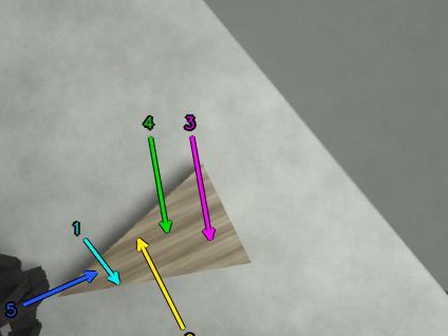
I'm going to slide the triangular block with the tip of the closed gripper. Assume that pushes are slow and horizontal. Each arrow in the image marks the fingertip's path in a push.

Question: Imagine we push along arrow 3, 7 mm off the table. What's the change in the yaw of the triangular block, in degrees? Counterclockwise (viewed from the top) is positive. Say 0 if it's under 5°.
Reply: -45
